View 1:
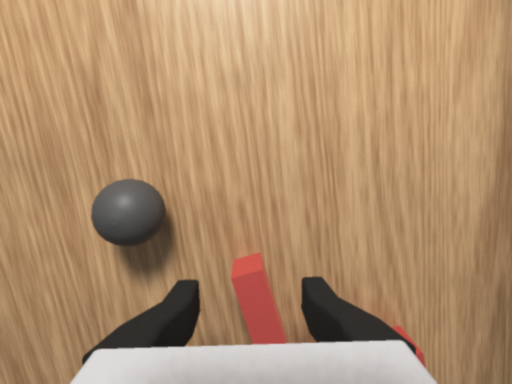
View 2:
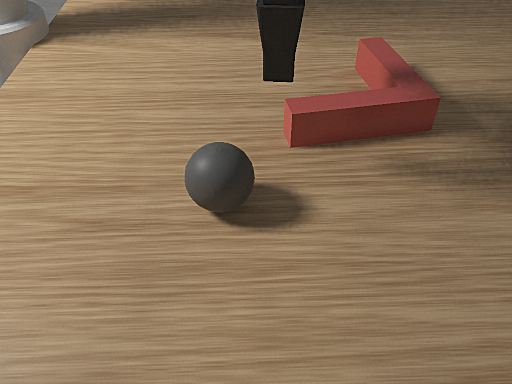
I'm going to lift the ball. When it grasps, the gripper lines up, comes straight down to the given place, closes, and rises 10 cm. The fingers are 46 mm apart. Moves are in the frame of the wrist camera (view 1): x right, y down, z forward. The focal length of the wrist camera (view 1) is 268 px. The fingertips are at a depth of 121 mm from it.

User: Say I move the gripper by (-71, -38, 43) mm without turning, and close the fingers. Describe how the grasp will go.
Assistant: It's held firmly, and lifts cleanly.

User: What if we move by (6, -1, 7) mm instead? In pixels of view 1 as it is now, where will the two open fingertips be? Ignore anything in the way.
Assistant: (215, 289) and (311, 286)

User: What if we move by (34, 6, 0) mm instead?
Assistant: (274, 309) and (375, 306)
